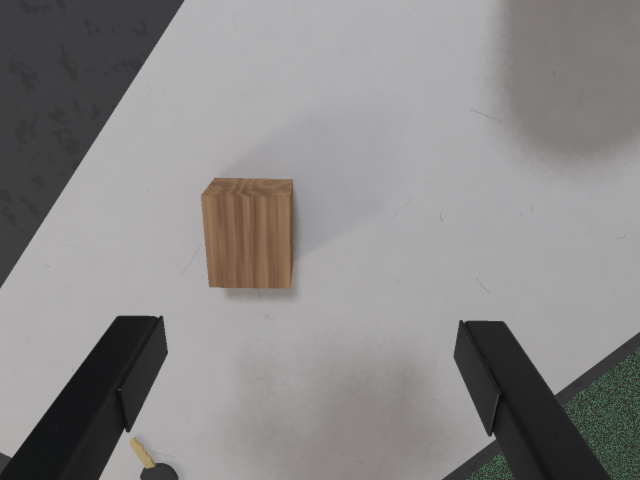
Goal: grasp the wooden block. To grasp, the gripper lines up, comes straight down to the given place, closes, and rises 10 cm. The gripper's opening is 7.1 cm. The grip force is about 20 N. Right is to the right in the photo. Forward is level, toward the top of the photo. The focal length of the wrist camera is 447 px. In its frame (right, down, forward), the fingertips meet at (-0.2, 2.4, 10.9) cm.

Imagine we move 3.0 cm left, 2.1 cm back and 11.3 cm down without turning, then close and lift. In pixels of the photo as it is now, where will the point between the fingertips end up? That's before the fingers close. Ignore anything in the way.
(252, 236)

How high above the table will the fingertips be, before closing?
1.9 cm

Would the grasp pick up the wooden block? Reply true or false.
true

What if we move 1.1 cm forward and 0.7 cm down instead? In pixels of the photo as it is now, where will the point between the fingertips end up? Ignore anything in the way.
(311, 282)

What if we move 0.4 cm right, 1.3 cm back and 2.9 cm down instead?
(327, 315)
